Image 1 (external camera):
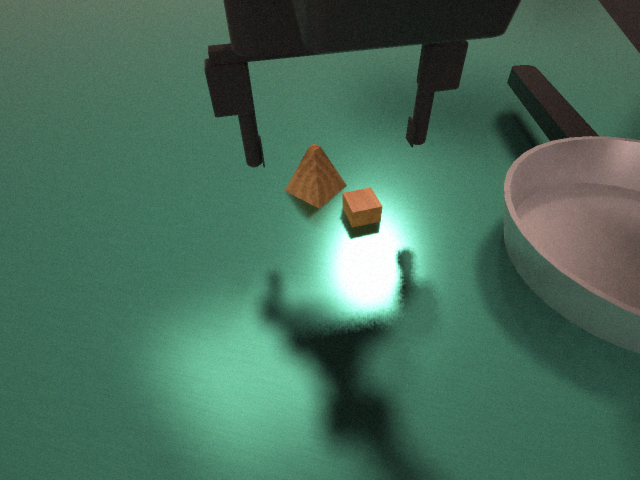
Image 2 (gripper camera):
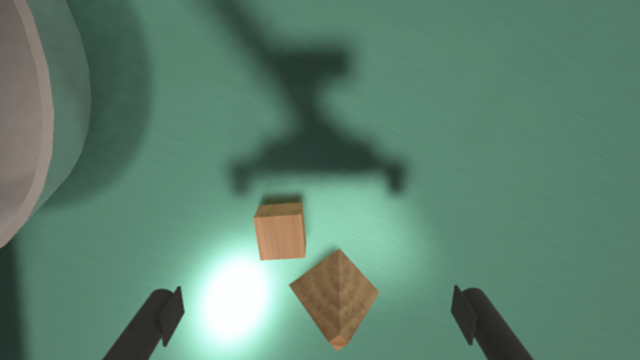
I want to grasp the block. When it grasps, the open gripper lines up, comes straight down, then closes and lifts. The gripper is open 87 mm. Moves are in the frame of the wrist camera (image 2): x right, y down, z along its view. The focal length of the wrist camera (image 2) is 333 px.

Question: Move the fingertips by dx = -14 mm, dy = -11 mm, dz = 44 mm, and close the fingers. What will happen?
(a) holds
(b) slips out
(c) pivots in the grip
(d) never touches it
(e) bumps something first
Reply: a
